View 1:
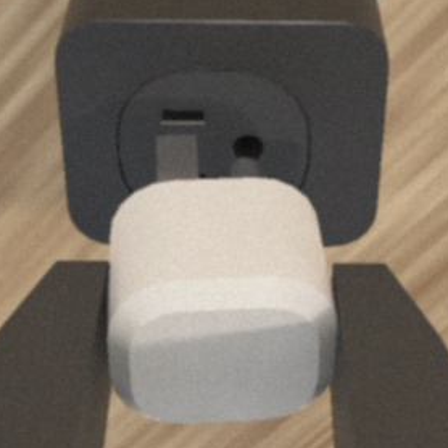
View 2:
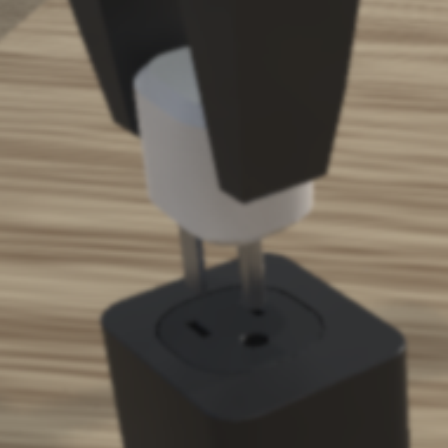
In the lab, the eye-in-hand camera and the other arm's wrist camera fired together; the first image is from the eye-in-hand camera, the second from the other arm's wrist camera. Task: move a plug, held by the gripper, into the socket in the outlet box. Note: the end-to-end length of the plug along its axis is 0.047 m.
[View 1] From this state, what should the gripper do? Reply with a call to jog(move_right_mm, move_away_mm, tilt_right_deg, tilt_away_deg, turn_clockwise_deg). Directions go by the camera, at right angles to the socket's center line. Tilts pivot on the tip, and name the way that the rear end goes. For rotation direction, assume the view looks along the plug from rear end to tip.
jog(0.8, 0.9, -4, -1, 0)
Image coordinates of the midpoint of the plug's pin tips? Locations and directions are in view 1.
[208, 169]
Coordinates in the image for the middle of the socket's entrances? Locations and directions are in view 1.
[213, 149]
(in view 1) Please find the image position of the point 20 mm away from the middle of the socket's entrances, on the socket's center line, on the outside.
[210, 218]
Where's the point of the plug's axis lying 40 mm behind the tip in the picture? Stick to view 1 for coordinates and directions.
[222, 332]
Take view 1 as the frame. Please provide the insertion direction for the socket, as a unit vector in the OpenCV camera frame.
[-0.01, -0.56, 0.83]
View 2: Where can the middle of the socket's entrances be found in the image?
[239, 327]
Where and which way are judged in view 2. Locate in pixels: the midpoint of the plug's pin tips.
[237, 291]
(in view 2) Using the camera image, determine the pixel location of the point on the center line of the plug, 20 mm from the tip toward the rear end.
[230, 203]
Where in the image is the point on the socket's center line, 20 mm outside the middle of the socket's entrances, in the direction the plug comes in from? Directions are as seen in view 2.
[229, 238]
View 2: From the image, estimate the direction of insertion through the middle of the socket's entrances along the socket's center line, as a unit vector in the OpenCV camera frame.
[0.01, 0.83, 0.56]
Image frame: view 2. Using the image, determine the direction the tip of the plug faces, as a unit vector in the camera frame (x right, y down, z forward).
[-0.03, 0.79, 0.61]
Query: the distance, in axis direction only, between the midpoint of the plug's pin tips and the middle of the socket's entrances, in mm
8 mm
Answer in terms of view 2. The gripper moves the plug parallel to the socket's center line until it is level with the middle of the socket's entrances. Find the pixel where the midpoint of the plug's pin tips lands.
[241, 324]
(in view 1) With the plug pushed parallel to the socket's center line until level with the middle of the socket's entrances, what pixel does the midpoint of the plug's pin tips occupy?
[209, 144]
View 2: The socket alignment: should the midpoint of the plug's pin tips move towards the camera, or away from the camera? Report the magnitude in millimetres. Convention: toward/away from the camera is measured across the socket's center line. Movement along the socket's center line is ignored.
Towards, 1 mm
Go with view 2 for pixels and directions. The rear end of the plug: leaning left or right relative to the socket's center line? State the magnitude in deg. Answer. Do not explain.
Right, 1.4°
